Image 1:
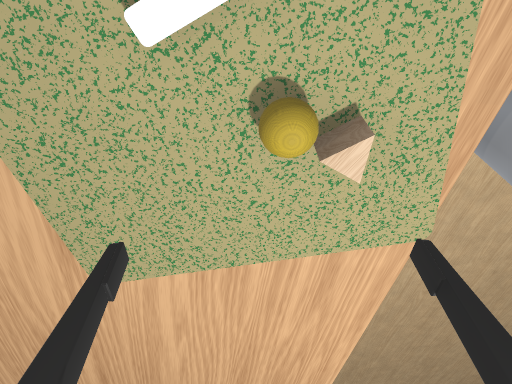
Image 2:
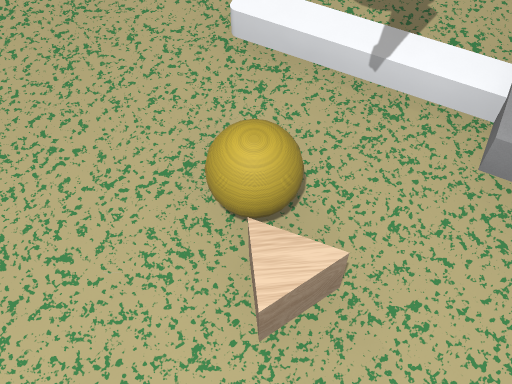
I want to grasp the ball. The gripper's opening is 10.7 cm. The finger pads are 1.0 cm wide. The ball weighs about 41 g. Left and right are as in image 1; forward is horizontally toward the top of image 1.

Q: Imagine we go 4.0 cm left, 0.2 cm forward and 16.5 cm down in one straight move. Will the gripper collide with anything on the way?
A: No.
